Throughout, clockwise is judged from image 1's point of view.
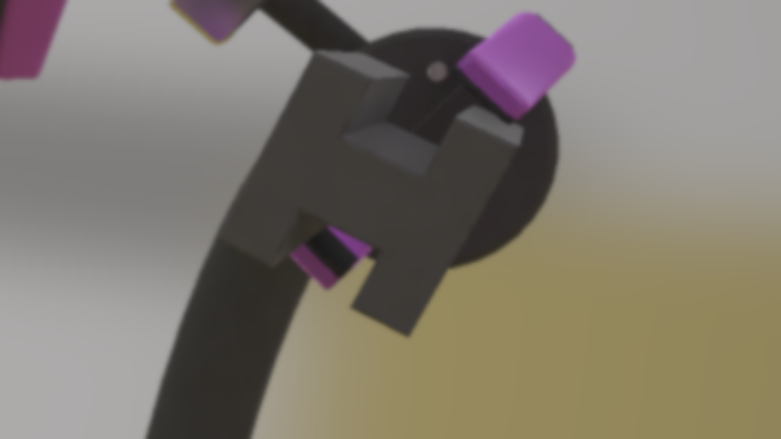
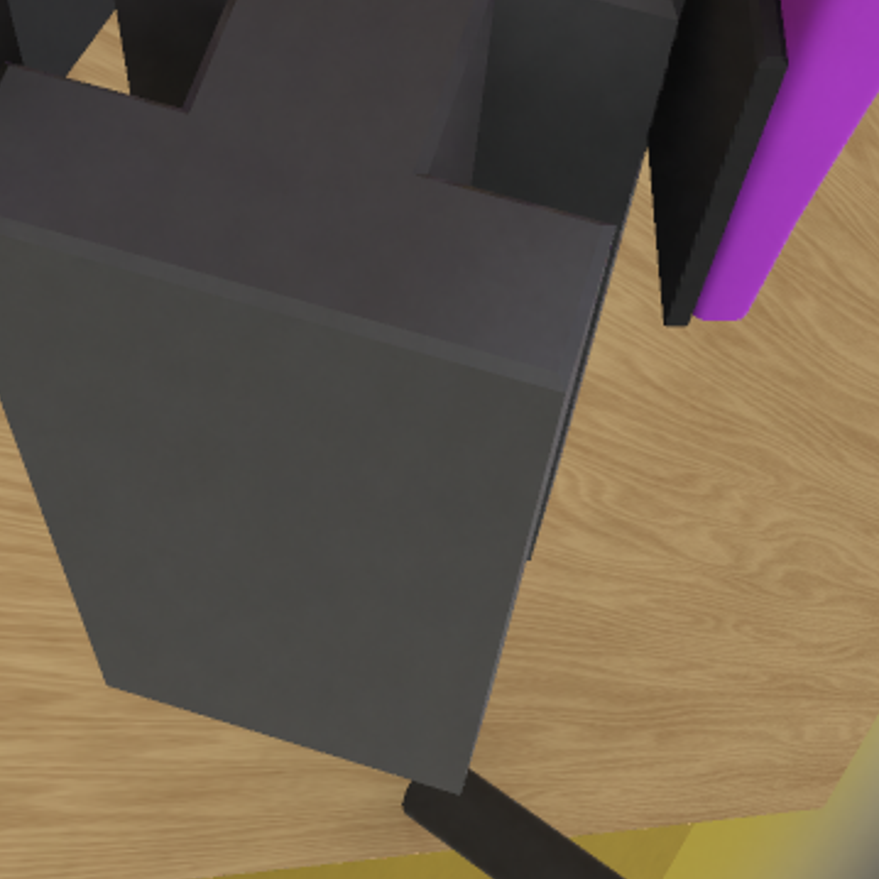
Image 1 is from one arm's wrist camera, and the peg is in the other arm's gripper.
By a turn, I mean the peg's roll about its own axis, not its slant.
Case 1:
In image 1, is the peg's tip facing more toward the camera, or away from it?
toward
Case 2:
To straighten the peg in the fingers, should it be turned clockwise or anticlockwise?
clockwise
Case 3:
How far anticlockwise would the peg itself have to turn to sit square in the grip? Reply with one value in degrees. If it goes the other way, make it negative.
-18
